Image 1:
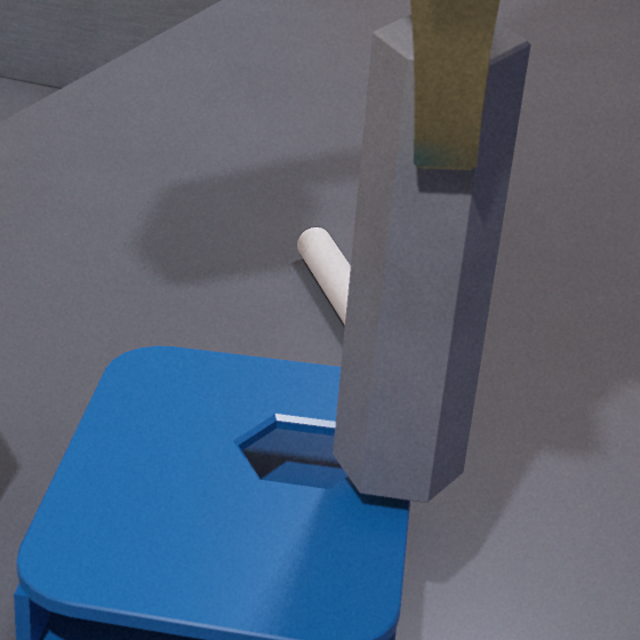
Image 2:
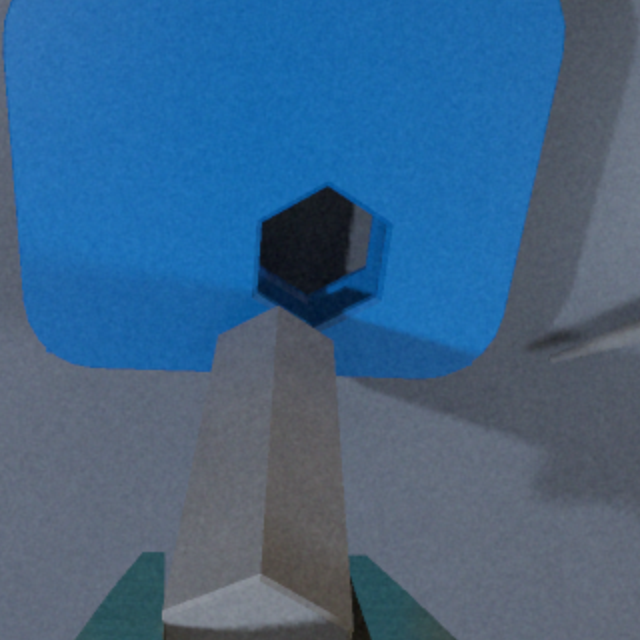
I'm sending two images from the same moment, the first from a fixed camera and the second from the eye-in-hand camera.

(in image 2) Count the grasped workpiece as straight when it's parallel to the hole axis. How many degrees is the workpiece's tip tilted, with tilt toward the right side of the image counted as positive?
3°
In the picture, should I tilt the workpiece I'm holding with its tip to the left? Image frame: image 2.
Yes
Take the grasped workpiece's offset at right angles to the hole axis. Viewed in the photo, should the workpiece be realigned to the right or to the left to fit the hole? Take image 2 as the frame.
Right
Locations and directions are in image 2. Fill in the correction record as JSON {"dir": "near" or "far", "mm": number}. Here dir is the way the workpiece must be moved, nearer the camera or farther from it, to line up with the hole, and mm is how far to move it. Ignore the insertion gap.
{"dir": "near", "mm": 18.1}
